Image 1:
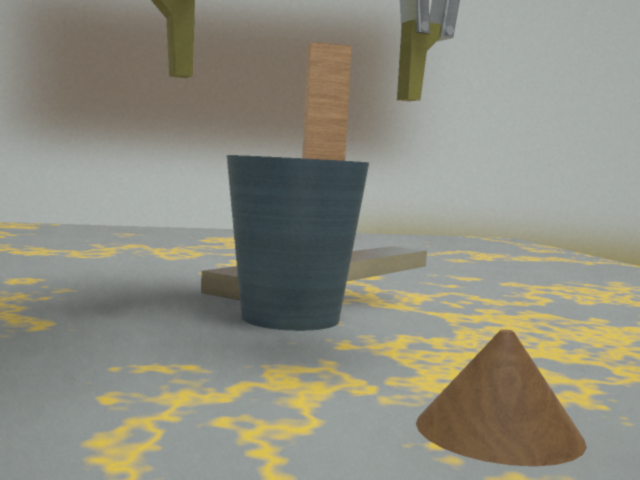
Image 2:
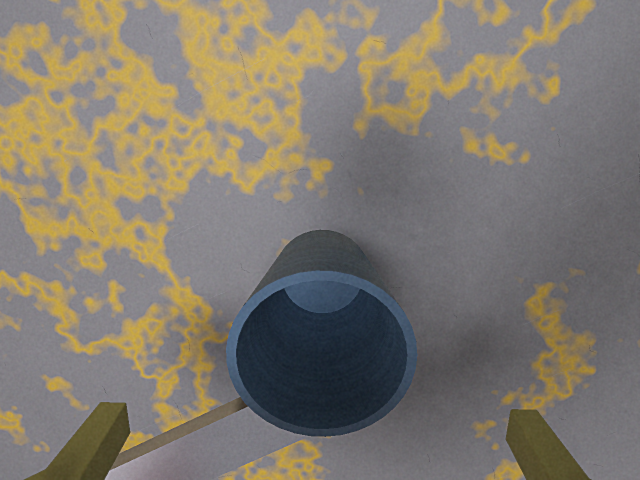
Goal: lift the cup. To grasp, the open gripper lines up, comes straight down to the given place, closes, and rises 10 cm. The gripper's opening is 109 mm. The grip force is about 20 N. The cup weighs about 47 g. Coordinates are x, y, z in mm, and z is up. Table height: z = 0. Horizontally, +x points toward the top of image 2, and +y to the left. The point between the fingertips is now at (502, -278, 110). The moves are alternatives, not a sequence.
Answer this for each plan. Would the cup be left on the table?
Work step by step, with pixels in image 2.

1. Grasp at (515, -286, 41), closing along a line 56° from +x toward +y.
Open fingertips: (226, 213) and (441, 348)
Their height above the table: 41 mm
Way in: clear.
The fingers overlap it by 36 mm from their tips.
Width at the pads: 64 mm
Once gripped, the pads press on it about 20° from head-on.
Weight: about 47 g
Center of mass: (321, 306), 15 mm horizontally from the middle of where it's gripped
The pads can hold that.
Answer: No.

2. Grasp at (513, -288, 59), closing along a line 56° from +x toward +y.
Open fingertips: (223, 230) and (457, 376)
Their height above the table: 59 mm
Way in: clear.
The fingers overlap it by 18 mm from their tips.
Width at the pads: 63 mm
Once gripped, the pads press on it about 20° from head-on.
Weight: about 47 g
Center of mass: (321, 306), 15 mm horizontally from the middle of where it's gripped
The pads can hold that.
Answer: No.

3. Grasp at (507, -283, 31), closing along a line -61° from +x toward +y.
Open fingertips: (227, 343) and (445, 235)
Their height above the table: 31 mm
Way in: clear.
The fingers overlap it by 46 mm from their tips.
Width at the pads: 67 mm
Once gripped, the pads press on it head-on.
Weight: about 47 g
Center of mass: (321, 306), 2 mm horizontally from the middle of where it's gripped
The pads can hold that.
Answer: No.

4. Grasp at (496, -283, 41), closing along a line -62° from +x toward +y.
Open fingertips: (224, 374) and (448, 267)
Their height above the table: 41 mm
Way in: clear.
The fingers overlap it by 36 mm from their tips.
Width at the pads: 65 mm
Once gripped, the pads press on it head-on.
Weight: about 47 g
Center of mass: (321, 306), 7 mm horizontally from the middle of where it's gripped
The pads can hold that.
Answer: No.

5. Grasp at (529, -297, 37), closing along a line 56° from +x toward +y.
Open fingertips: (252, 175) and (466, 315)
Their height above the table: 37 mm
Way in: clear.
The fingers overlap it by 40 mm from their tips.
They meet a corner or a slope.
That's too steep for friction to hold.
Answer: Yes.

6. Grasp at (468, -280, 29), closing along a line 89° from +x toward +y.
Open fingertips: (209, 363) and (439, 367)
Their height above the table: 29 mm
Way in: clear.
The fingers overlap it by 48 mm from their tips.
They meet a corner or a slope.
That's too steep for friction to hold.
Answer: Yes.
